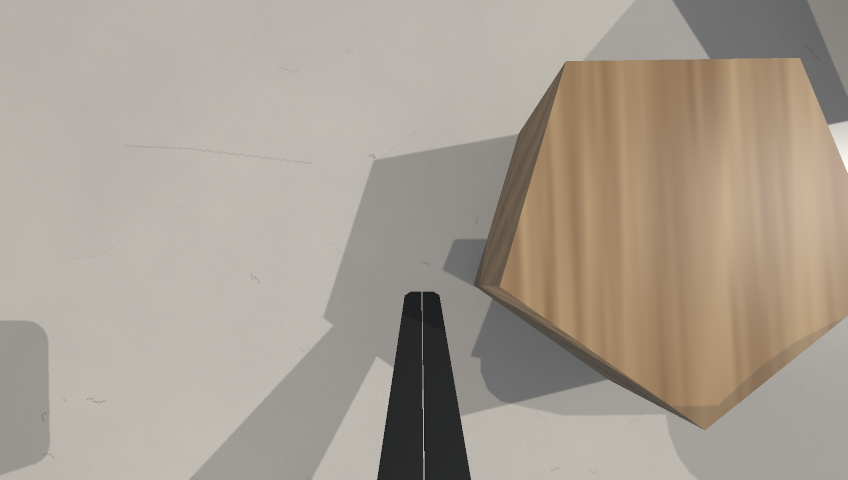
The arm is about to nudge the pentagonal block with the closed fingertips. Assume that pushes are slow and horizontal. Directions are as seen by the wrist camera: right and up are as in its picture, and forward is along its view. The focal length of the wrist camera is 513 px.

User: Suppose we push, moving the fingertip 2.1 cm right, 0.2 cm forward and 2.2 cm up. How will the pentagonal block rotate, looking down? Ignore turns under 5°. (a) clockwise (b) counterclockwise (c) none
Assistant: a

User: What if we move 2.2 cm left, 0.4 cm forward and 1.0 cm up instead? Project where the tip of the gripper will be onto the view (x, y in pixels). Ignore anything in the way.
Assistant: [330, 255]

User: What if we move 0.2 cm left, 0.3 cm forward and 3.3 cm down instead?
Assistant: [411, 436]

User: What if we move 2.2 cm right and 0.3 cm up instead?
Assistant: [516, 284]

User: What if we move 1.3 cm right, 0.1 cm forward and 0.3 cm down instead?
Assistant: [478, 310]
